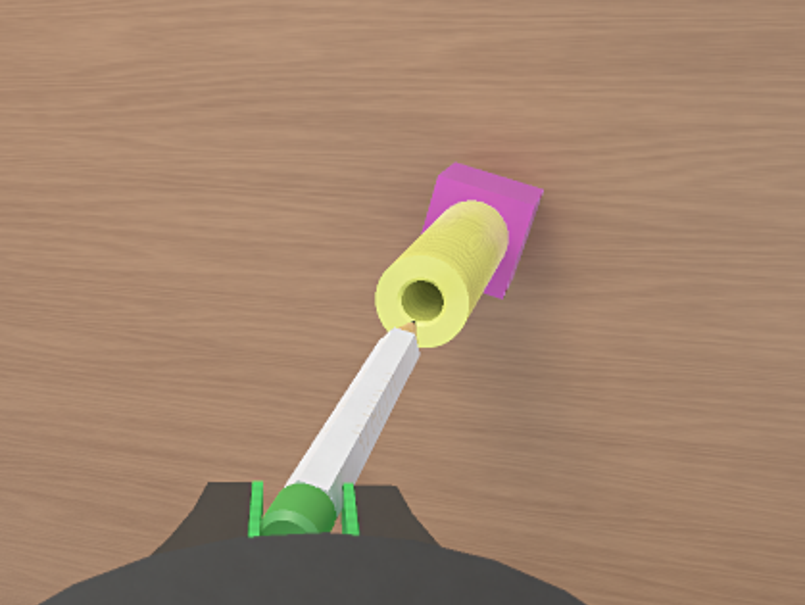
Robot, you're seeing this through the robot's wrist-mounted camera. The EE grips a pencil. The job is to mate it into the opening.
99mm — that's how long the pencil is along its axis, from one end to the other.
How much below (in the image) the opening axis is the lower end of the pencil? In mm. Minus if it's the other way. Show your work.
Leading end at (414, 322), opening at (421, 302)
Gap along the axis ≈ 7.6 mm
Pushed straight in, it lands at (421, 312)
Its miss has a component of 10.4 px down in the image
Scale that way ≈ 3.91 px/mm
Offset = 10.4 / 3.91 = 2.7 mm
So: +2.7
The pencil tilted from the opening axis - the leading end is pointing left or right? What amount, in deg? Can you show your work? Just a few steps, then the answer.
Leading end at (414, 322)
50 mm back along its center line: (366, 405)
If it were straight, that would be at (353, 403)
The difference has a component of 12.7 px right
At about 5.14 px/mm, that's 12.7 / 5.14 = 2.5 mm
Its rear end leans asin(2.5 / 50) = 3° that way, so its leading end points left
So: left, 3 deg
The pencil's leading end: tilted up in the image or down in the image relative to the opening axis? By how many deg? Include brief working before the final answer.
Leading end at (414, 322)
50 mm back along its center line: (366, 405)
If it were straight, that would be at (353, 403)
The difference has a component of 0.2 px down in the image
At about 4.85 px/mm, that's 0.2 / 4.85 = 0.0 mm
Its rear end leans asin(0.0 / 50) = 0° that way
So: 0 deg
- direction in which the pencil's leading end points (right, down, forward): [0.25, -0.41, 0.88]
